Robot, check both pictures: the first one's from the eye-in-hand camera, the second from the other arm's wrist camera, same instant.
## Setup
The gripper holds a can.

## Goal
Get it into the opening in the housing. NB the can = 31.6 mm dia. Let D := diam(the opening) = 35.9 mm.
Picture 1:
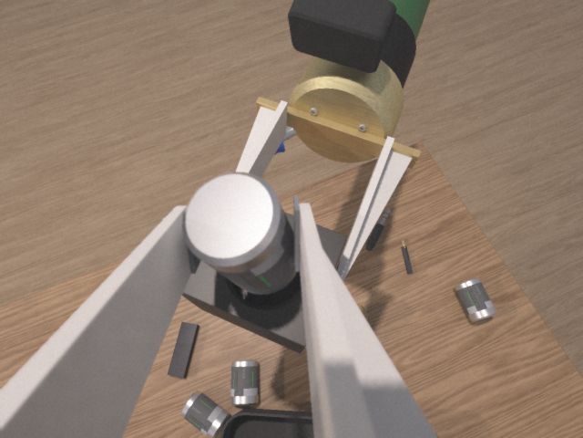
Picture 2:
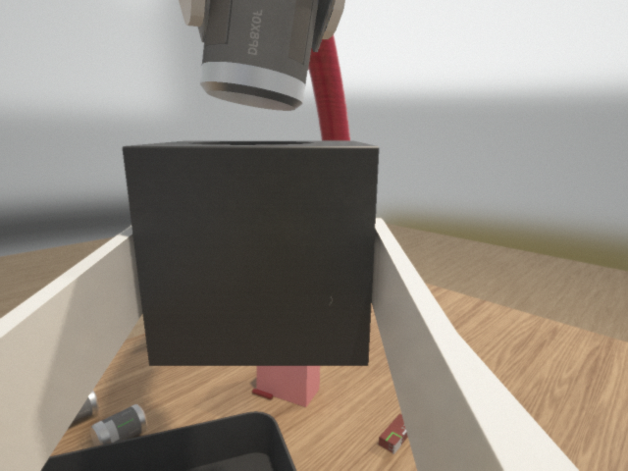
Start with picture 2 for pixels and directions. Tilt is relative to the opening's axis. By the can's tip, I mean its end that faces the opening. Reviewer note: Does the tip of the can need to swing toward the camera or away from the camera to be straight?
The tip needs to swing 3° away from the camera.
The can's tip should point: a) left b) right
b
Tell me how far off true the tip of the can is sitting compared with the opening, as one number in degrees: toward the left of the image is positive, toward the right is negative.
10°
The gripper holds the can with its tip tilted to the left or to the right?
The tip is tilted to the left.
